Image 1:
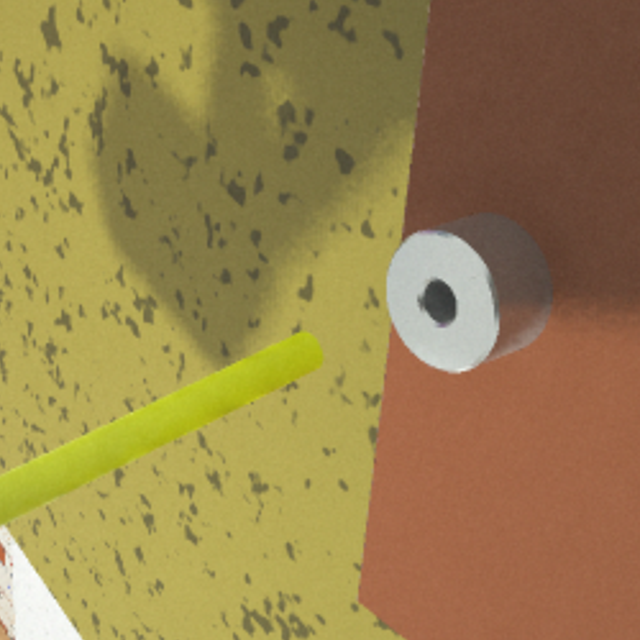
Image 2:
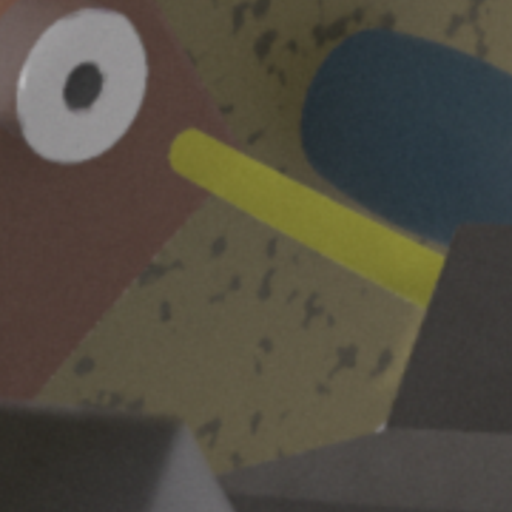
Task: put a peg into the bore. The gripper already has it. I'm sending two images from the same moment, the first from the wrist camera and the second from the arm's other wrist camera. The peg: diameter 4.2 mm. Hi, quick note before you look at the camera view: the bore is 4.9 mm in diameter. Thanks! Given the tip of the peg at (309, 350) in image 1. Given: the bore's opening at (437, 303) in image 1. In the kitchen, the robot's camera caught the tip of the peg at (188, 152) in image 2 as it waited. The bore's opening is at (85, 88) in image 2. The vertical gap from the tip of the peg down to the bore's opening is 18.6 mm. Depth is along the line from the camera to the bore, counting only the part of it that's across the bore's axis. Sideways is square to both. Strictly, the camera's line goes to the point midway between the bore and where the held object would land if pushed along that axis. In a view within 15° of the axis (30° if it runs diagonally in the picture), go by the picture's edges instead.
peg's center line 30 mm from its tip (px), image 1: (65, 469)
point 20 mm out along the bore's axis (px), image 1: (297, 353)
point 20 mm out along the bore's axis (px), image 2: (199, 154)
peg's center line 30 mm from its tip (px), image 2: (394, 262)
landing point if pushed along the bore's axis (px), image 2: (84, 90)
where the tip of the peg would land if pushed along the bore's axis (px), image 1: (439, 303)

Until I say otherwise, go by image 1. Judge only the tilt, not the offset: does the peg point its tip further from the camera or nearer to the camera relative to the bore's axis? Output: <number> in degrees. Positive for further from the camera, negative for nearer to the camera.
-2.1

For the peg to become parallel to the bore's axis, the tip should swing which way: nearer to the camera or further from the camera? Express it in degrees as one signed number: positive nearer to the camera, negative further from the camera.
-2.1

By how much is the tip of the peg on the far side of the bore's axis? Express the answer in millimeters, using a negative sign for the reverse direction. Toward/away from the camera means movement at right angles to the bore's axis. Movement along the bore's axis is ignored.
-0.2
